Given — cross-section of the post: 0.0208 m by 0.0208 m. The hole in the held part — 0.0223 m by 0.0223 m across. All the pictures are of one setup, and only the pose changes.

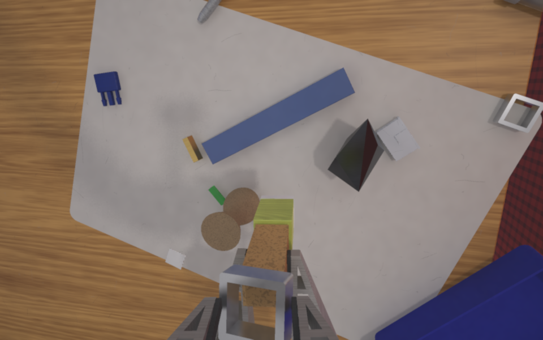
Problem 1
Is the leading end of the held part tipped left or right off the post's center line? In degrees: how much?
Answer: 17° right

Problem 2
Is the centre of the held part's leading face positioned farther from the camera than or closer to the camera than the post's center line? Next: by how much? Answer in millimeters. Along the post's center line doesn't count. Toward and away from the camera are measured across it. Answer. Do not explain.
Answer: 0.0 mm

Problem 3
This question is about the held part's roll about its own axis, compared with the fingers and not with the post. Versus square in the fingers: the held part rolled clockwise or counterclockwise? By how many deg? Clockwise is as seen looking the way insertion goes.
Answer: 3° clockwise

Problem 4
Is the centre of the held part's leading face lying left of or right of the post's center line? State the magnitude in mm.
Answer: 0.0 mm

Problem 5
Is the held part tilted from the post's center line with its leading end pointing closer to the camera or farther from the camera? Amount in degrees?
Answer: 11° farther
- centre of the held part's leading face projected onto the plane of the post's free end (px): (262, 291)
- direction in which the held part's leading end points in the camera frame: [0.34, -0.02, 0.94]
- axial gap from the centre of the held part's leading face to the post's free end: 6.9 mm

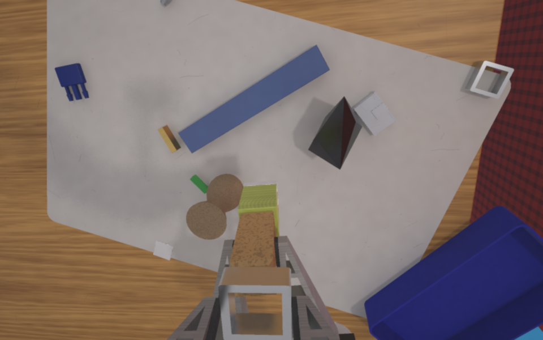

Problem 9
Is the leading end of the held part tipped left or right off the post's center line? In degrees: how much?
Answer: 2° right

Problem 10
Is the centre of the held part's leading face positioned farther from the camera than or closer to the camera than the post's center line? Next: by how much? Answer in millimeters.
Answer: 0.7 mm farther

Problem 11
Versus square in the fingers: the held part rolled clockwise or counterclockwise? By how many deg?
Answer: 0°

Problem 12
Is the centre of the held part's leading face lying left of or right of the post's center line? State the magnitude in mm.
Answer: 3.0 mm right

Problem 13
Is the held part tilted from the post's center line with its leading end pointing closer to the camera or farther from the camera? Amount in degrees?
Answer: 1° closer
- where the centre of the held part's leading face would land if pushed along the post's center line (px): (259, 282)
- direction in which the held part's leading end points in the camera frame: [0.05, -0.33, 0.94]
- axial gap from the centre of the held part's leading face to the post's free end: 7.8 mm

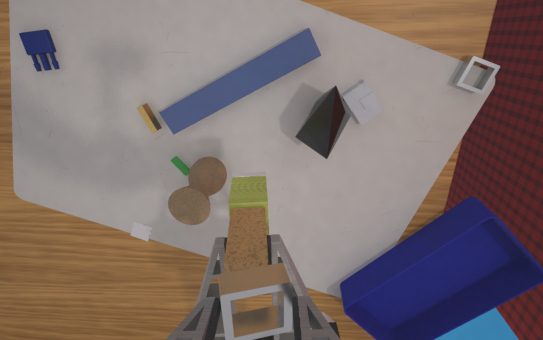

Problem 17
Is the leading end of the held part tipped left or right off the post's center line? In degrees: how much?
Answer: 10° left

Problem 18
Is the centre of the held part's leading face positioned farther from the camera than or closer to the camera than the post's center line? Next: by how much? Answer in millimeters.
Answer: 0.3 mm closer

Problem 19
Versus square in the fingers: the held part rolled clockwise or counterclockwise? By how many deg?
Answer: 0°

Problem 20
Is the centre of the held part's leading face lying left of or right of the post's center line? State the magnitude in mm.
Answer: 3.1 mm right

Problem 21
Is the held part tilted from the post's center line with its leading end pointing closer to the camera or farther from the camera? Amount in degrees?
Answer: 2° closer
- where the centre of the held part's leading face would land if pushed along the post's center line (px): (253, 282)
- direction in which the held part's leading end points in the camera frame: [-0.22, -0.42, 0.88]
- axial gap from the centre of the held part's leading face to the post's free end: 6.4 mm

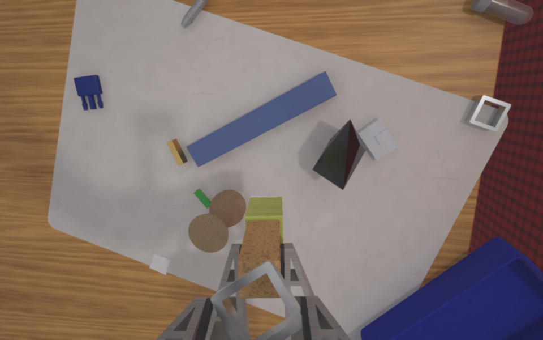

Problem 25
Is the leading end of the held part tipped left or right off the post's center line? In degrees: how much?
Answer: 5° right

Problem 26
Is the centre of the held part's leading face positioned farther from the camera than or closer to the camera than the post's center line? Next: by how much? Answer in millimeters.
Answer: 2.8 mm farther

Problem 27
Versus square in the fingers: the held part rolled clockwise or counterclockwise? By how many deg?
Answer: 31° counterclockwise

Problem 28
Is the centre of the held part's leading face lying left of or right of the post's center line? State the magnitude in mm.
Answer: 1.6 mm right

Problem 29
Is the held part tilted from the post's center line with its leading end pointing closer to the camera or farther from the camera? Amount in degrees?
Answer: 24° farther
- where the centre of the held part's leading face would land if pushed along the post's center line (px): (262, 287)
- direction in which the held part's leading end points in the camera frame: [0.07, 0.18, 0.98]
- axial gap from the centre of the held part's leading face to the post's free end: 12.5 mm

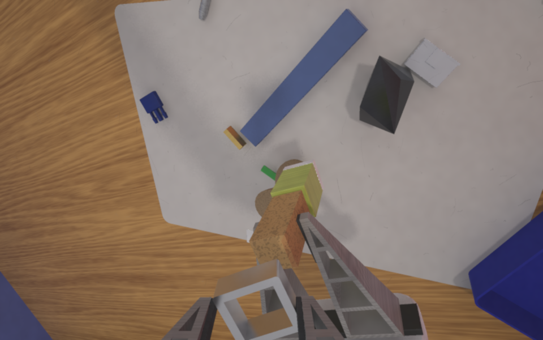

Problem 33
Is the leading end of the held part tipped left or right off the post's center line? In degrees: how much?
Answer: 12° left

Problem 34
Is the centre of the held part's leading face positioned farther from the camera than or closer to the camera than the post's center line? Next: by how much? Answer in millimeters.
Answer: 1.5 mm farther

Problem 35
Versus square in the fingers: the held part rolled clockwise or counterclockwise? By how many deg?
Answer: 21° counterclockwise

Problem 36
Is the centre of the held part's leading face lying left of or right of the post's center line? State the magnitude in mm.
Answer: 1.2 mm right

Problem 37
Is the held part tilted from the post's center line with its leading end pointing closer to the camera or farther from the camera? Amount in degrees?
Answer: 9° farther
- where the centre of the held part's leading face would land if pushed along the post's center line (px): (273, 259)
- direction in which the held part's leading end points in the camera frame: [0.01, -0.32, 0.95]
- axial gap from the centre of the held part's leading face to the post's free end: 24.5 mm

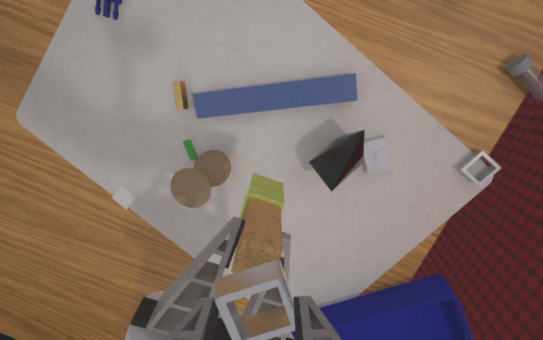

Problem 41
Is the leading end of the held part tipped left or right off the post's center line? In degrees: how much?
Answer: 8° left

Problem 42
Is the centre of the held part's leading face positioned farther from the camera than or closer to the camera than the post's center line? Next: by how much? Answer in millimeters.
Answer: 4.1 mm farther

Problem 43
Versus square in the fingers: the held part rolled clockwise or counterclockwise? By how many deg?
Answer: 14° counterclockwise

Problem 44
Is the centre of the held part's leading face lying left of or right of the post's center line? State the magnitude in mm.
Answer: 1.6 mm right

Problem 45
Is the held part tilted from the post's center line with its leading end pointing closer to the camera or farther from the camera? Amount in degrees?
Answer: 1° closer
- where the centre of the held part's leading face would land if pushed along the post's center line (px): (258, 270)
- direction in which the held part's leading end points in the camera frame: [-0.12, -0.35, 0.93]
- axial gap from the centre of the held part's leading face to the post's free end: 16.7 mm

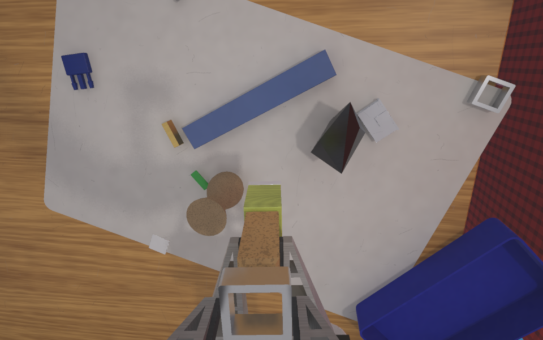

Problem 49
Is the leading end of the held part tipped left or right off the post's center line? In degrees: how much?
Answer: 0°

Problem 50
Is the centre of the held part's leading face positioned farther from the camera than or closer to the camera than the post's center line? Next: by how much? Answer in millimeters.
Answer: 0.0 mm

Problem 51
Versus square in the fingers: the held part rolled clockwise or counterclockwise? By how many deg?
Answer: 0°

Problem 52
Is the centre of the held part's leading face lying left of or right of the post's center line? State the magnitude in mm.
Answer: 0.0 mm

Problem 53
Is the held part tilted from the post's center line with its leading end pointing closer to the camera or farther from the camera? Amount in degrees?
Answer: 0°
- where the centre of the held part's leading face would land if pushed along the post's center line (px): (258, 278)
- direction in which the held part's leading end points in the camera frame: [0.01, -0.32, 0.95]
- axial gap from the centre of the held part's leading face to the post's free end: 11.2 mm

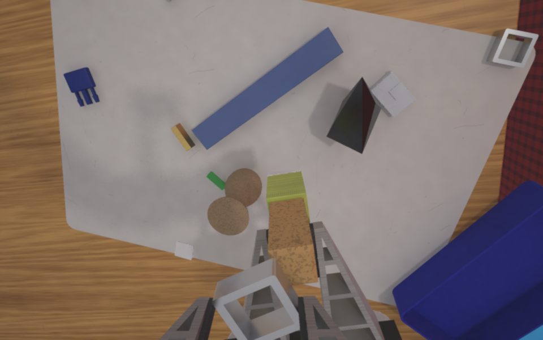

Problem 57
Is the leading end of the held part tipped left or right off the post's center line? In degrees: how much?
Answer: 0°

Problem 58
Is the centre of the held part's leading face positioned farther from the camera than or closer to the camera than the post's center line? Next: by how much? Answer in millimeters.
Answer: 10.9 mm farther

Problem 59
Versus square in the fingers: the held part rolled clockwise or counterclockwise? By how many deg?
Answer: 26° counterclockwise

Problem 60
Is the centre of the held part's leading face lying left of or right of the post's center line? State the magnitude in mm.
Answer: 15.3 mm left

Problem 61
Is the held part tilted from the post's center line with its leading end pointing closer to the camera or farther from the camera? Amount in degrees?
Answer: 1° farther
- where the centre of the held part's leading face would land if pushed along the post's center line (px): (260, 288)
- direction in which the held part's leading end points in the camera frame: [0.01, -0.32, 0.95]
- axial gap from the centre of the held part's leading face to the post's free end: 3.5 mm
